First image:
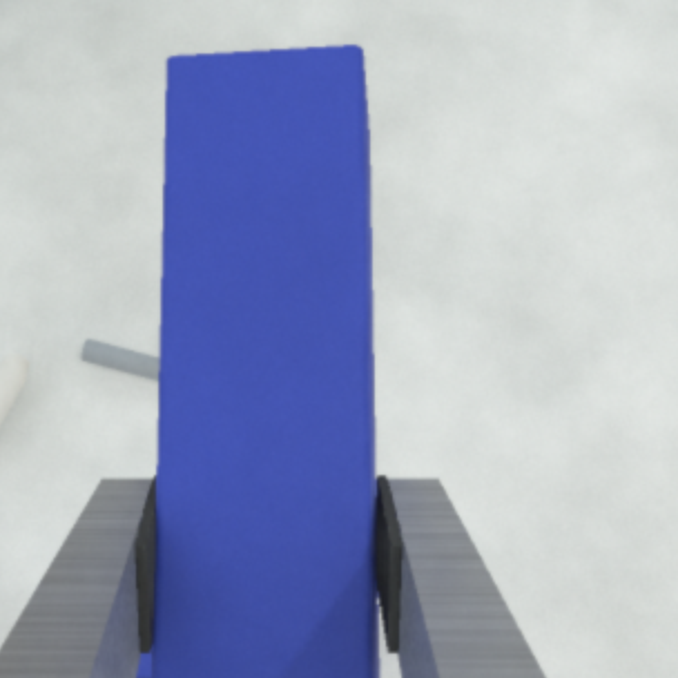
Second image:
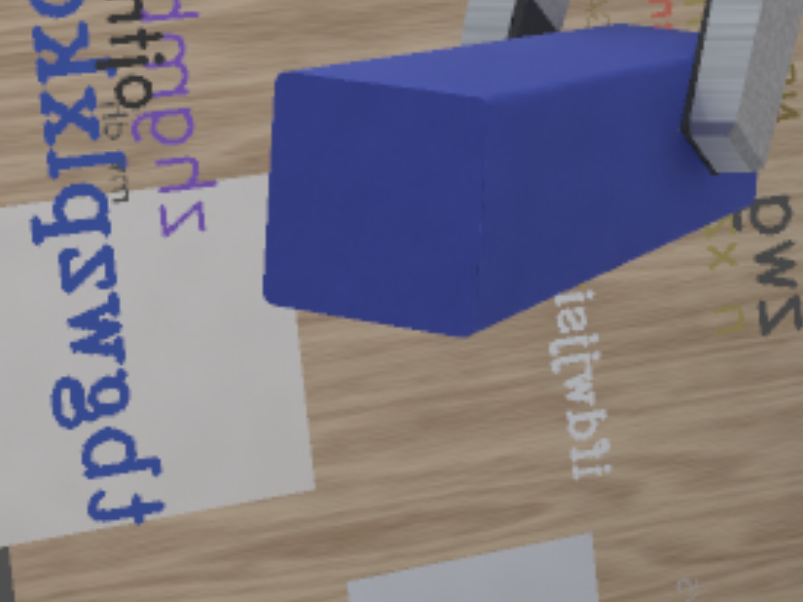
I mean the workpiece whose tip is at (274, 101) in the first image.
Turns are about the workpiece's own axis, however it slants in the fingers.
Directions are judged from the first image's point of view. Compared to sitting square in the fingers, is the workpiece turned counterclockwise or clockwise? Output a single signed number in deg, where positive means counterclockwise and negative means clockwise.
6.1
